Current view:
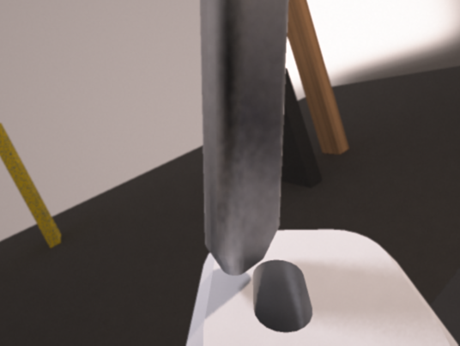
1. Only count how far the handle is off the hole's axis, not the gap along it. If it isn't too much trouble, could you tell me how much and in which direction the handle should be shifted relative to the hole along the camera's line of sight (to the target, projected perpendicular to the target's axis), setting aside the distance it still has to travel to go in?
1.6 mm toward the camera
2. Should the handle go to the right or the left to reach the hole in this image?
The right
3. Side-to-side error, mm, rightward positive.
-4.5 mm
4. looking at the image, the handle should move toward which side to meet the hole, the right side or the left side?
the right side
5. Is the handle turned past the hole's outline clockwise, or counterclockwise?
clockwise
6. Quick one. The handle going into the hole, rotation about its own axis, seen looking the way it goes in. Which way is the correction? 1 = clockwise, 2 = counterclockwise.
2
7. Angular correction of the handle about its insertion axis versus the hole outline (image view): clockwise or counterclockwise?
counterclockwise
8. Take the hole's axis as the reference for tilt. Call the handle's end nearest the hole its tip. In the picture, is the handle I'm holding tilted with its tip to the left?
Yes
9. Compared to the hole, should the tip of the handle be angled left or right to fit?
Right.
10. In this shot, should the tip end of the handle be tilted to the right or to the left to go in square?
It should be tilted to the right.
